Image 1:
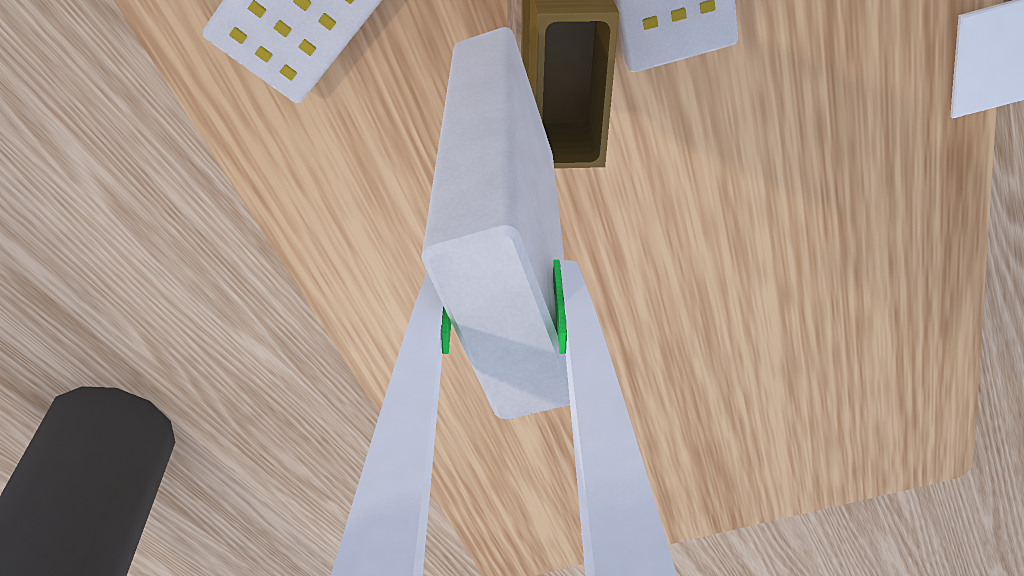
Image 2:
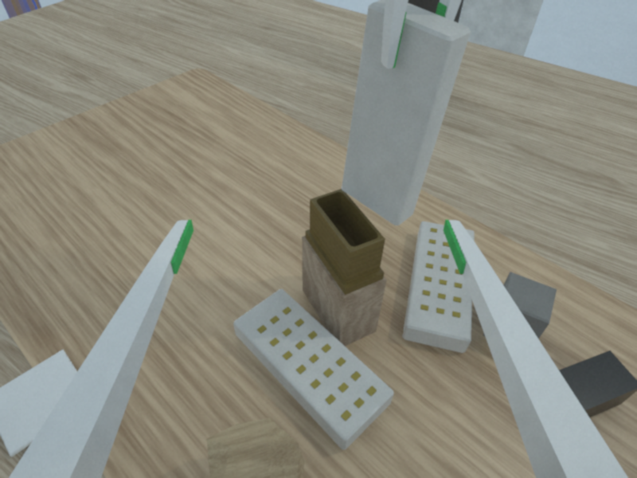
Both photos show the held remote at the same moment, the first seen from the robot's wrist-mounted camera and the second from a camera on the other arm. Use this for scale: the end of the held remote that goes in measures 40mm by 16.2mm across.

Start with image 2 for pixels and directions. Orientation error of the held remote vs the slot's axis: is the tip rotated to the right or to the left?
left
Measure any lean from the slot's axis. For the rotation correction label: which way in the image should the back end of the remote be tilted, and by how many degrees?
Left, 3.2°
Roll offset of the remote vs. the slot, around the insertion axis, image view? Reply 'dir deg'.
ccw 18.3
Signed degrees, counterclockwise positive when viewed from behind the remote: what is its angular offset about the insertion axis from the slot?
+18.3
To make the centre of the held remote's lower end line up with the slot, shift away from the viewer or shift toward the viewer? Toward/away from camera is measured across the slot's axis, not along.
toward
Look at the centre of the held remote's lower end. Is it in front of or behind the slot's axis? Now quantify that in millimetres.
behind, 11.4 mm
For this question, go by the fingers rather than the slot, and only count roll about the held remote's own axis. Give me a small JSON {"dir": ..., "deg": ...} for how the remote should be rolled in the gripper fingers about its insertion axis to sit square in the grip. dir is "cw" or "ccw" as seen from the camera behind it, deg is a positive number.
{"dir": "cw", "deg": 18.3}
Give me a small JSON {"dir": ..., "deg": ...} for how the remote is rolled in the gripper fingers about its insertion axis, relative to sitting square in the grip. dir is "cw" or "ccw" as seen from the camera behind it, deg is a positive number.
{"dir": "ccw", "deg": 18.3}
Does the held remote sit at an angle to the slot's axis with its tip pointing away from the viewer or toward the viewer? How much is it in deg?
0.0°
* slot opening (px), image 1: (574, 96)
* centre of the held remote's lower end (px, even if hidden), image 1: (505, 104)
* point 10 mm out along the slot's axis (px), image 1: (578, 112)
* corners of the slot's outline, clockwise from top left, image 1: (545, 21), (611, 20), (599, 162), (540, 163)
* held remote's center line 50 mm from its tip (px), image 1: (505, 195)
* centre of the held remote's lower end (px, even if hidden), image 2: (376, 201)
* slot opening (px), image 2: (346, 217)
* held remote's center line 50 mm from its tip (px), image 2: (394, 122)
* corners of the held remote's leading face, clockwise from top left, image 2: (342, 190), (358, 179), (411, 214), (396, 226)
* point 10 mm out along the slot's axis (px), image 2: (347, 203)
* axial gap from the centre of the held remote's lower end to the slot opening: 3.5 mm
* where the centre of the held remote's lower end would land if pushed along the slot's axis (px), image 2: (375, 206)
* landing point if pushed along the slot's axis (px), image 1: (504, 98)
